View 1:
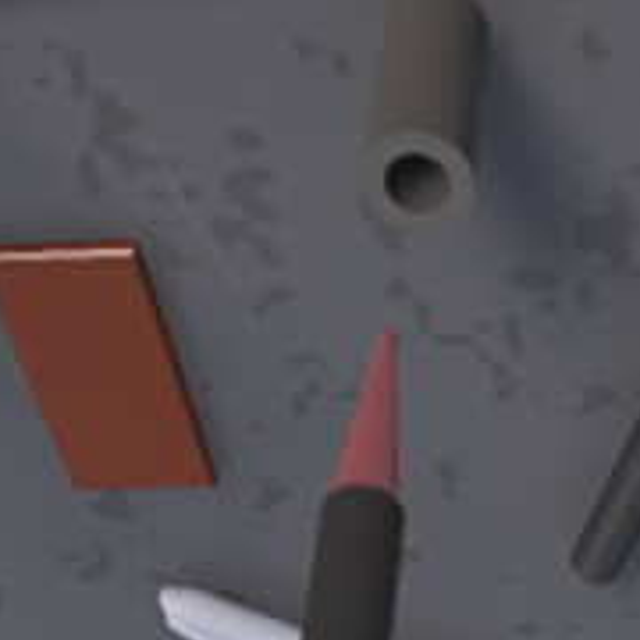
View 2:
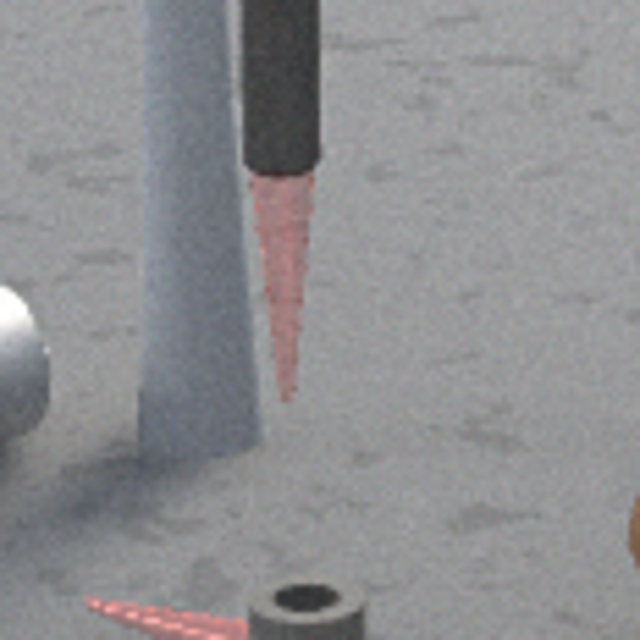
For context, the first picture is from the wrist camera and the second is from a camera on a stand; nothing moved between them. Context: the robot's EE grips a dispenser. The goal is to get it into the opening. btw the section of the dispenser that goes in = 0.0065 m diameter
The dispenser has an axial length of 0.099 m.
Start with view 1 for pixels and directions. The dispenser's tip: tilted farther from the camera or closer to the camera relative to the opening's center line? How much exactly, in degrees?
0.9° farther
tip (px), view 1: (389, 331)
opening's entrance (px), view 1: (417, 183)
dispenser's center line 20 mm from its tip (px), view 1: (369, 471)
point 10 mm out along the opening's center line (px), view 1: (409, 244)
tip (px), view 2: (286, 400)
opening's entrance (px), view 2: (306, 597)
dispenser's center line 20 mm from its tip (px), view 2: (283, 214)
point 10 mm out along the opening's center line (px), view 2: (304, 509)
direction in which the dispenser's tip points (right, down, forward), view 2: [0.08, 0.90, 0.42]
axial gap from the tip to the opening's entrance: 22.1 mm
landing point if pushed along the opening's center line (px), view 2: (292, 596)
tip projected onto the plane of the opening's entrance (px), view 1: (407, 191)
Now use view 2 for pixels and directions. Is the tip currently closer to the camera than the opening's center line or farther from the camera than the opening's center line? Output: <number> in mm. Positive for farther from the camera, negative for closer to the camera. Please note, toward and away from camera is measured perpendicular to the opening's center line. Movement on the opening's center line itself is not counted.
0.4
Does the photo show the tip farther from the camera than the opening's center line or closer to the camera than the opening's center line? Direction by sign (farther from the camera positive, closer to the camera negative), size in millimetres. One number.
0.4
